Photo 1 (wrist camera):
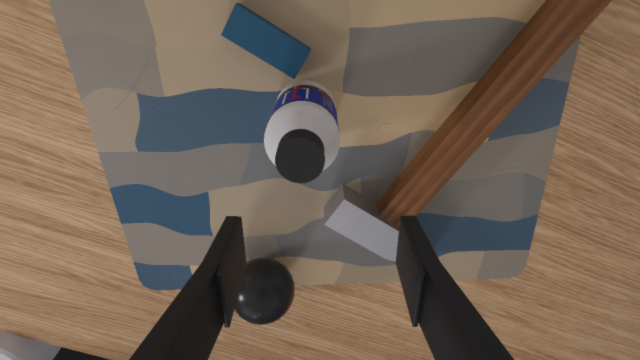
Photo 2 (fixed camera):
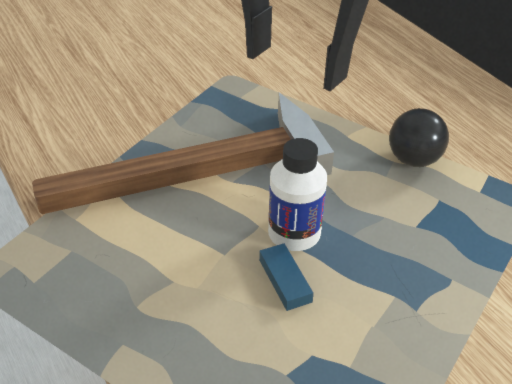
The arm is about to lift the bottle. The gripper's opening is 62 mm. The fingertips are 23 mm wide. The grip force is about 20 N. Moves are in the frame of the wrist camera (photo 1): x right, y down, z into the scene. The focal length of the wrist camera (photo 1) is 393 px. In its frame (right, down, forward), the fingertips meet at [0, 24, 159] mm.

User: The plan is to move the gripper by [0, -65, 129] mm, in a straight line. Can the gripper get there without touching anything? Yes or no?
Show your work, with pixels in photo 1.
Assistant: Path of the gripper's tip: [320, 240] to [320, 124]
Height above the table: 166 mm to 21 mm
After 94 mm, a finger hits the bottle at [269, 143].
Answer: No
